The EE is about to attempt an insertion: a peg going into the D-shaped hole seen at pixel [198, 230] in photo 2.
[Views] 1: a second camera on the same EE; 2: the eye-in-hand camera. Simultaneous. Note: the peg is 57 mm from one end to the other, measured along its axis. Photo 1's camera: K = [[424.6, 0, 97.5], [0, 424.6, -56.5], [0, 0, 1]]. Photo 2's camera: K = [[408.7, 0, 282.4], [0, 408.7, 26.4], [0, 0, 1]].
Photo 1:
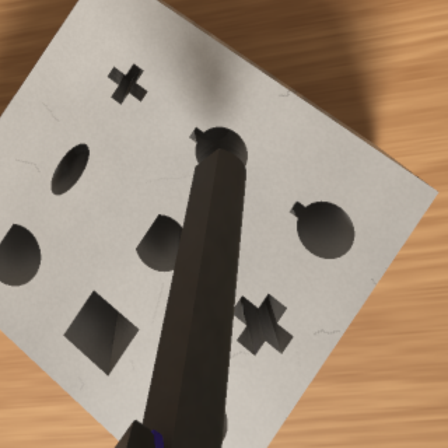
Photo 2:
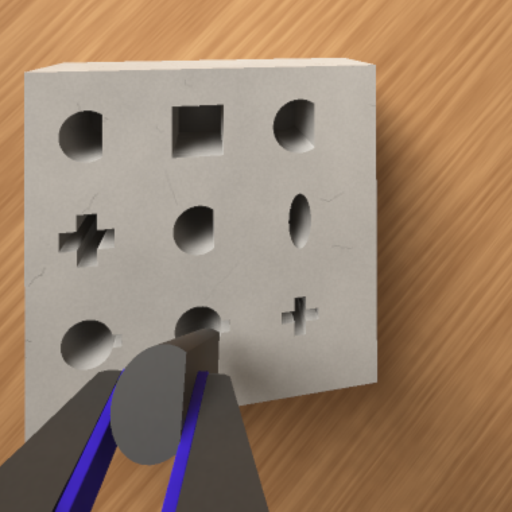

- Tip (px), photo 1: (219, 166)
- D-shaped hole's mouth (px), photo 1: (161, 242)
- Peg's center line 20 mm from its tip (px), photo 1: (204, 262)
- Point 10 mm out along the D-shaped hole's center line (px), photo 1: (160, 269)
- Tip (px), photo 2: (205, 357)
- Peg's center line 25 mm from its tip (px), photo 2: (190, 370)
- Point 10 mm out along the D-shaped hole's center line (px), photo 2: (197, 250)
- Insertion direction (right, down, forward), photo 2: [-0.18, 0.00, 0.98]
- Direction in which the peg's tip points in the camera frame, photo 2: [-0.05, 0.57, 0.82]
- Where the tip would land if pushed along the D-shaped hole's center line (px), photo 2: (205, 327)
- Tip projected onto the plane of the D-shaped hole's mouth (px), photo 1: (214, 149)
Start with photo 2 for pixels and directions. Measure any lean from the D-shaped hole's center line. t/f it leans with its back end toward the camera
true
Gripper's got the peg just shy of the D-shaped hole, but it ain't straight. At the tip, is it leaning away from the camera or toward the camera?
Away
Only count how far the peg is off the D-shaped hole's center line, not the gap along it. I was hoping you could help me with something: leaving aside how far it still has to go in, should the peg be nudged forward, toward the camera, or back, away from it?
forward
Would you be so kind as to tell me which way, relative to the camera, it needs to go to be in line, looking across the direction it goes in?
Toward the camera
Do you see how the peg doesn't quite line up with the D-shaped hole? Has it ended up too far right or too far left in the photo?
It's ended up too far right.
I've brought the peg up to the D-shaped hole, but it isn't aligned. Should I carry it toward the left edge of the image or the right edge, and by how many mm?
The left edge, 2.4 mm
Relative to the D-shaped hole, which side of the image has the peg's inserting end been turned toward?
Right
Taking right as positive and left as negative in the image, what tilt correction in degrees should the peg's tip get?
-7°
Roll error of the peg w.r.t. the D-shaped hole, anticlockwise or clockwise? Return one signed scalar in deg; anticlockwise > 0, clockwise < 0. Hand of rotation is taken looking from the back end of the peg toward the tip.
-2
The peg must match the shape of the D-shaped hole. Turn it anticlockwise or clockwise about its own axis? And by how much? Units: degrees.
2° anticlockwise
